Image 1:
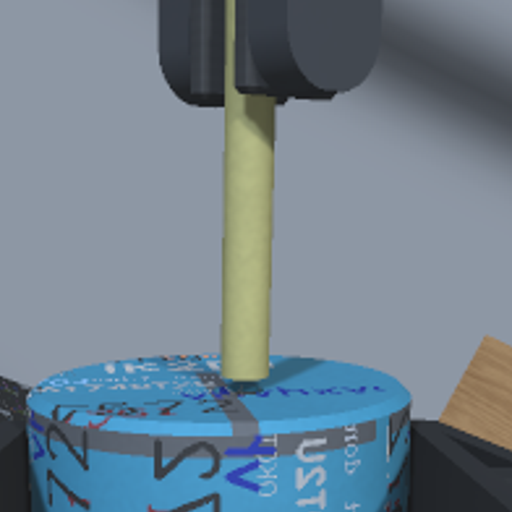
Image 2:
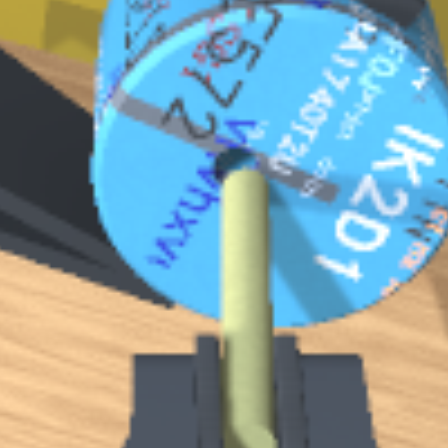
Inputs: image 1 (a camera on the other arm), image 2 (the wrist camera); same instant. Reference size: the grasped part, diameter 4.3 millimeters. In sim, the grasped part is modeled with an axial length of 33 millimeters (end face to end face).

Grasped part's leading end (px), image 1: (244, 375)
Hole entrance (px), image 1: (238, 390)
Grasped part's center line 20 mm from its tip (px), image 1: (249, 147)
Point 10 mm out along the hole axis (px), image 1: (237, 277)
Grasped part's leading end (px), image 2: (245, 188)
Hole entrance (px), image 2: (236, 169)
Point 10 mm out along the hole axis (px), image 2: (240, 236)
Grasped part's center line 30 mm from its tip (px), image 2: (247, 419)
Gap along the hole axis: 1 mm
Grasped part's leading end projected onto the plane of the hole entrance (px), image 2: (245, 181)
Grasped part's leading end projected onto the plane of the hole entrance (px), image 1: (244, 387)

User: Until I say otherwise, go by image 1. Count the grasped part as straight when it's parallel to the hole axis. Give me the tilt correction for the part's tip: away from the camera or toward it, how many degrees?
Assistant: Toward the camera, 2°

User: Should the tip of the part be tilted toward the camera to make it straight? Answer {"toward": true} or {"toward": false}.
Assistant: {"toward": true}

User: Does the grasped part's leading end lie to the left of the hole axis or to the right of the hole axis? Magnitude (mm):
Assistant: Right, 1 mm

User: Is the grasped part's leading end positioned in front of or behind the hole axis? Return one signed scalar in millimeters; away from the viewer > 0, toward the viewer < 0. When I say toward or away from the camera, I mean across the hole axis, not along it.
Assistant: 1

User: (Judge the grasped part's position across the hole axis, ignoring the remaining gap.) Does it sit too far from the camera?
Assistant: Yes.

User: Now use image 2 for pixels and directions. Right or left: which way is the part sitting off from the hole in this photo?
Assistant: right

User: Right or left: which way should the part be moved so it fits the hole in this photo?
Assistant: left
